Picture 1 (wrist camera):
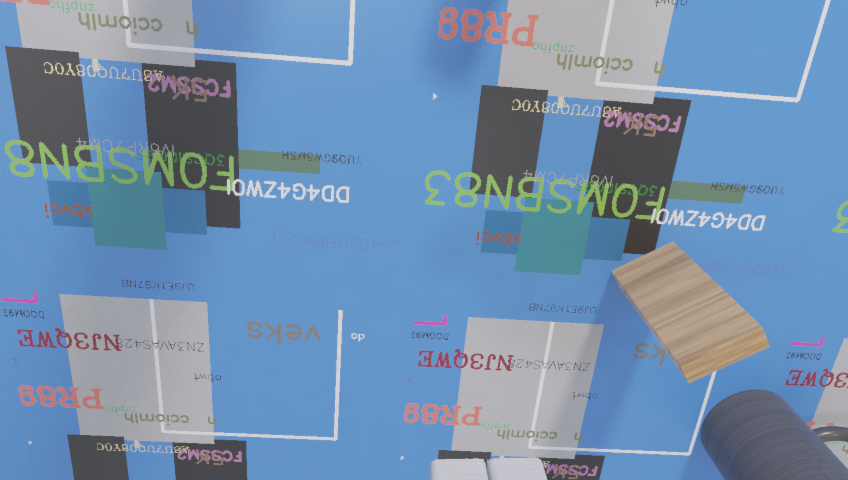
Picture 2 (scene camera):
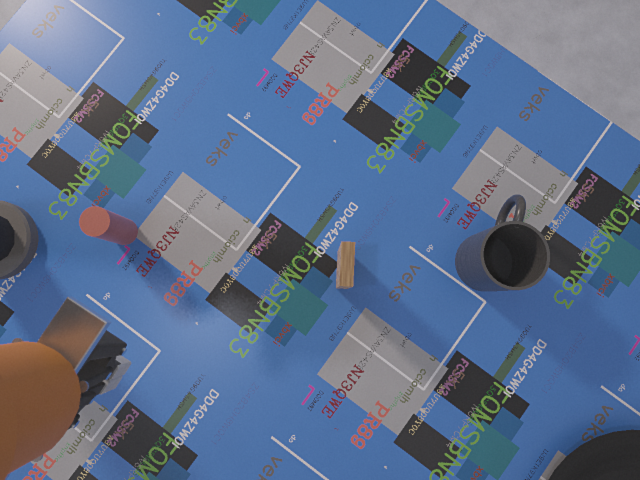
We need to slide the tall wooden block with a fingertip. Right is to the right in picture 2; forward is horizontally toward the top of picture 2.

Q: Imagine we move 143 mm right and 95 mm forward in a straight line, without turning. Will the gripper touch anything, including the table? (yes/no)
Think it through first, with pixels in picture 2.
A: Path of the gripper's tip: (113, 369) to (345, 215)
Height above the table: 285 mm to 285 mm
Nothing is in the way.
Answer: no
